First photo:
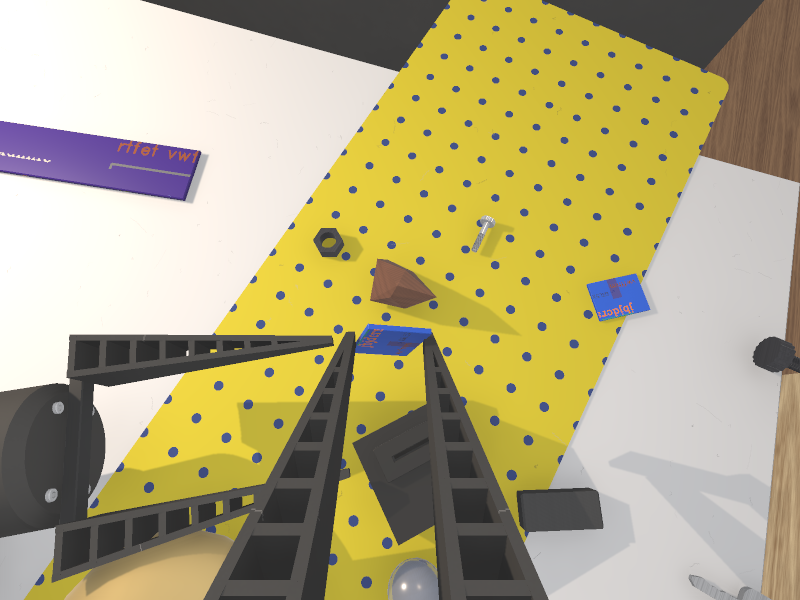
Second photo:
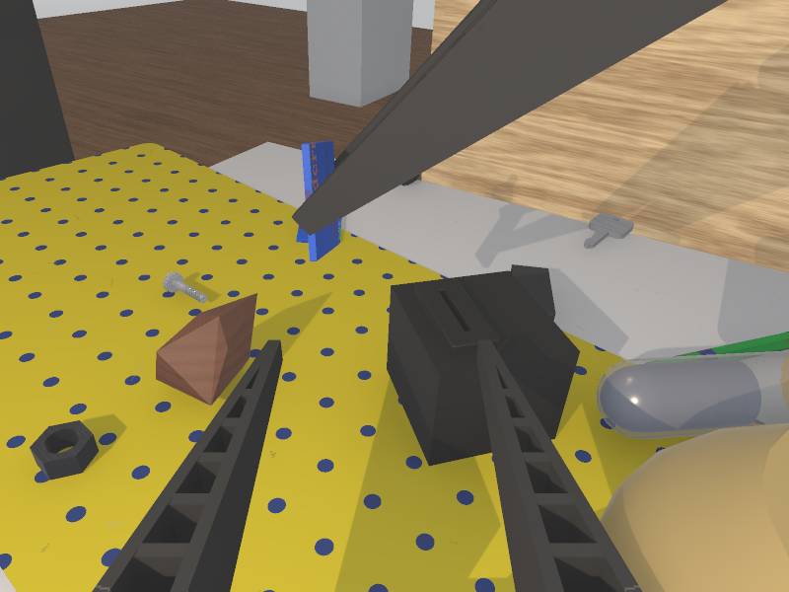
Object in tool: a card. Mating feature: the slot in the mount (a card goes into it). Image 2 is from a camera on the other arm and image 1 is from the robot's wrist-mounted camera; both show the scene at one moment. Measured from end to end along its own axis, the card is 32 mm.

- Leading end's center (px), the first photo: (379, 352)
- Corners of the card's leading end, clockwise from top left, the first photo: (351, 348), (406, 351), (406, 356), (351, 353)
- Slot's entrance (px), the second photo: (454, 309)
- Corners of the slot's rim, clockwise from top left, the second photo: (438, 290), (444, 289), (471, 329), (465, 330)
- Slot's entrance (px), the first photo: (417, 446)
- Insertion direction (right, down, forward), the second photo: [-0.05, 0.83, 0.56]
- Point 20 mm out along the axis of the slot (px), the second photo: (460, 257)
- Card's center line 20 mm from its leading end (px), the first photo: (391, 338)
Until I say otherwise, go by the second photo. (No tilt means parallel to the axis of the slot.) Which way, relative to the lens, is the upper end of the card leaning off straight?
Away from the lens
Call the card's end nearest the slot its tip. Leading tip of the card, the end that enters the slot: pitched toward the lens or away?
Toward the lens
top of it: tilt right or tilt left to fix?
right
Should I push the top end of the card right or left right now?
Right
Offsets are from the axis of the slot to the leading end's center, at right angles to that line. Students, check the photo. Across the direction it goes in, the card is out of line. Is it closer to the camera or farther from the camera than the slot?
Closer
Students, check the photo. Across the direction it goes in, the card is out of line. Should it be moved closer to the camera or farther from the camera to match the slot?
Farther
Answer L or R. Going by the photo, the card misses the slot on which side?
L
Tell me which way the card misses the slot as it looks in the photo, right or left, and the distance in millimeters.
Left, 42.0 millimeters
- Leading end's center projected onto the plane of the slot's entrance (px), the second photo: (326, 321)
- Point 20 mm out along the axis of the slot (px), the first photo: (418, 449)
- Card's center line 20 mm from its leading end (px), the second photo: (321, 184)
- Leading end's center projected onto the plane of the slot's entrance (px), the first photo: (381, 360)
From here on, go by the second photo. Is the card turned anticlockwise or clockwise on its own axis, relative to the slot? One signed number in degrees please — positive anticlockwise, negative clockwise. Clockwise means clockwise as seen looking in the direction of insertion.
-27
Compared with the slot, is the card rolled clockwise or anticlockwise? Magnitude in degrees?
27° clockwise
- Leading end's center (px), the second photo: (325, 252)
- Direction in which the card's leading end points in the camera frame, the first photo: [-0.28, 0.37, 0.88]
